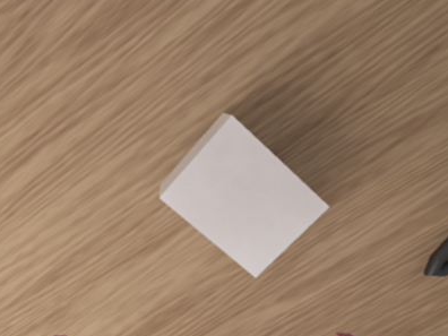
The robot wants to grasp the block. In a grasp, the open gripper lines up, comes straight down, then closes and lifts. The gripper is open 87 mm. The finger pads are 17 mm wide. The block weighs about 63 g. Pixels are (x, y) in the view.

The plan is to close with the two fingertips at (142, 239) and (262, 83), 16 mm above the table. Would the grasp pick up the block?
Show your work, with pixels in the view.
Way in: clear.
The fingers overlap it by 10 mm from their tips.
Width at the pads: 45 mm
Once gripped, the pads press on it head-on.
Weight: about 63 g
Center of mass: (239, 195), 25 mm horizontally from the middle of where it's gripped
The pads can hold that.
Answer: Yes.
